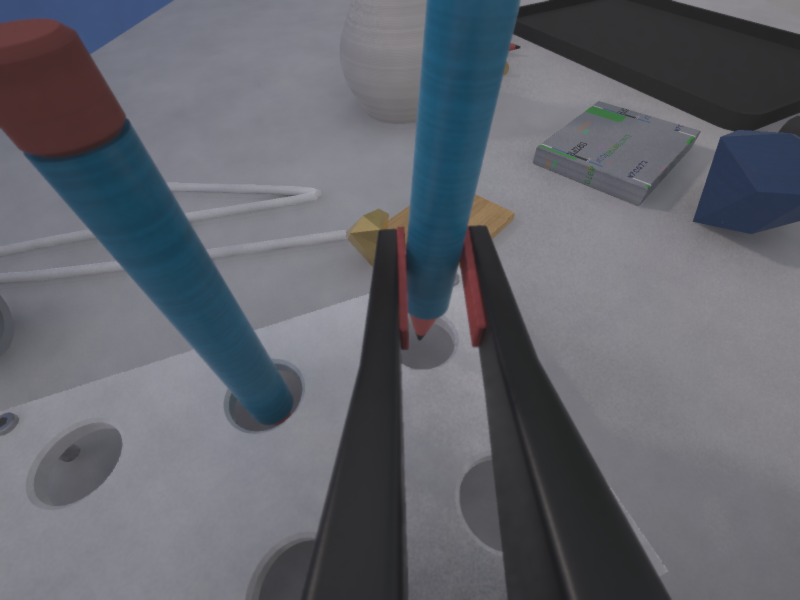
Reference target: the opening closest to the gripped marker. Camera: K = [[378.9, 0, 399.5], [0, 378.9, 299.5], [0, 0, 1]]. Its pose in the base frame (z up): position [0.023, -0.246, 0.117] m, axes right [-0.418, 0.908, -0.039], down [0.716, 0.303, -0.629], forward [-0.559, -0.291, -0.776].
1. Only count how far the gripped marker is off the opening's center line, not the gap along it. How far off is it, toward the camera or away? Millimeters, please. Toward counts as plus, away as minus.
+2.4 mm

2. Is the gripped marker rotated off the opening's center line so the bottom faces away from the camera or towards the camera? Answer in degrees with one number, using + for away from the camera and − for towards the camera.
-1

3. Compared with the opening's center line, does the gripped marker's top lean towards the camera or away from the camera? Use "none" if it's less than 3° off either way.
none

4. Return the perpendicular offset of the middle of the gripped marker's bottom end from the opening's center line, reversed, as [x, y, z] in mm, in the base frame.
[-2.5, -0.4, 0.0]

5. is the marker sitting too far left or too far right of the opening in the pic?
too far left

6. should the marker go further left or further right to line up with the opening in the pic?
further right

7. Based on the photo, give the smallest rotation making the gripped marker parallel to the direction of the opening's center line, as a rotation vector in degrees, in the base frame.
[4, 3, 0]

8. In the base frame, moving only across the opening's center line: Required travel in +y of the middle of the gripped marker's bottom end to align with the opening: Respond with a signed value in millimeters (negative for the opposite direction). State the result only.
-0.4

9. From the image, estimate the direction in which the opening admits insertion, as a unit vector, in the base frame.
[0.00, 0.00, -1.00]

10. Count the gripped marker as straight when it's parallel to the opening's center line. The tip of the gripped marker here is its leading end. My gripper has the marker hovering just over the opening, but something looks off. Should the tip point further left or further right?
Further right.
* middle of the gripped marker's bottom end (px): [419, 338]
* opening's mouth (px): [421, 338]
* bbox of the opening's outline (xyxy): [388, 311, 455, 367]
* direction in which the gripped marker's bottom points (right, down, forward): [-0.05, 0.64, 0.77]
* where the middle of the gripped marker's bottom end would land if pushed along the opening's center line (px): [419, 345]
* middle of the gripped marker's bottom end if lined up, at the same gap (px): [421, 331]
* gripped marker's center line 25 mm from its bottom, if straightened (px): [419, 279]
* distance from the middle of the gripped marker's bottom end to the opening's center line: 2.5 mm
